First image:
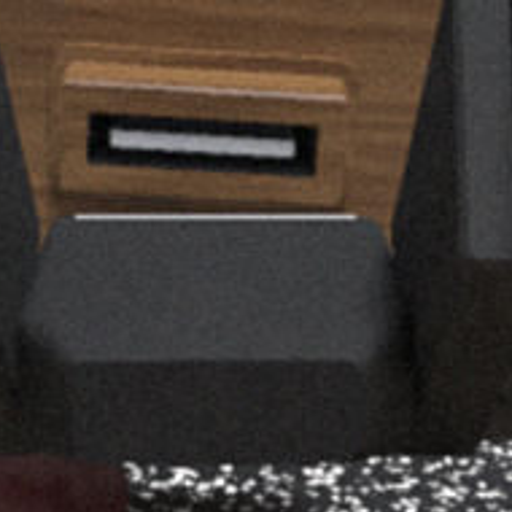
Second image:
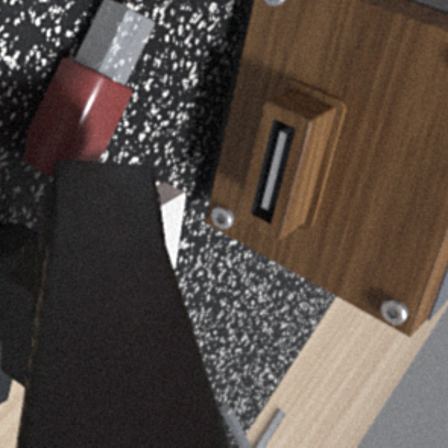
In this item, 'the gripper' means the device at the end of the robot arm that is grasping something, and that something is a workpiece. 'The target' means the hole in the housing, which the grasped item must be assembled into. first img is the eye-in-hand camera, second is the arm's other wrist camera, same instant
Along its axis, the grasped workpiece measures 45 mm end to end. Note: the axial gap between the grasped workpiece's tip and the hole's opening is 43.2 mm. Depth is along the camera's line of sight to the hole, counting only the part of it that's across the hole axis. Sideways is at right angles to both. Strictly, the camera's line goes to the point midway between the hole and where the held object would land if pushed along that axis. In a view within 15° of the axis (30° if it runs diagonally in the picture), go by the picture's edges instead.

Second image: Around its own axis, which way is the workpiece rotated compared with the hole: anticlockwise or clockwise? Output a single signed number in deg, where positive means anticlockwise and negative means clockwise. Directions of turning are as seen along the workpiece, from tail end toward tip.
+3

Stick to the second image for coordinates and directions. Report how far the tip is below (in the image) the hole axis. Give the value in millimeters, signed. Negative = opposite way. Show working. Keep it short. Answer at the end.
Tip at x=167, y=242, hole at x=272, y=172
Gap along the axis ≈ 43.2 mm
Pushed straight in, it lands at x=270, y=177
Its miss has a component of 3.1 px toward the bottom of the picture
Scale that way ≈ 4.1 px/mm
Offset = 3.1 / 4.1 = 0.8 mm
Final answer: +0.8

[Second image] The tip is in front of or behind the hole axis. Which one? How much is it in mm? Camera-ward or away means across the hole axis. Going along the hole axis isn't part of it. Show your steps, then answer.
The second image: tip at x=167, y=242, hole at x=272, y=172
The first image: tip at x=215, y=245, hole at x=202, y=145
Let g be the gap along the axis, d the offset away from the second image's camera, and s the offset downward in the second image
s ≈ 0.8 mm
In the second image it looks 26.9 mm out along the axis: 0.6 g + 0.8 d = 26.9
In the first image it looks 1.5 mm across the axis (right is positive): 0.79 d + 0.62 s = 1.5
Solving: g = 43.1 mm, d = 1.3 mm
Final answer: 1.3 mm behind
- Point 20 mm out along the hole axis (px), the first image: x=201, y=185
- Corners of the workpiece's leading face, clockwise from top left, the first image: x=73, y=215, x=356, y=215, x=354, y=275, x=75, y=275
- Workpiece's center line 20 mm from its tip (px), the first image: x=215, y=308
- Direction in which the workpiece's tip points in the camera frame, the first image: [0.00, -0.49, 0.87]
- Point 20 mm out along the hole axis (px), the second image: x=228, y=199
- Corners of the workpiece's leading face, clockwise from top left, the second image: x=163, y=181, x=186, y=192, x=170, y=300, x=149, y=288
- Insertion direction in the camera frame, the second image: [0.65, -0.25, 0.72]
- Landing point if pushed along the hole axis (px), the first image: x=215, y=147
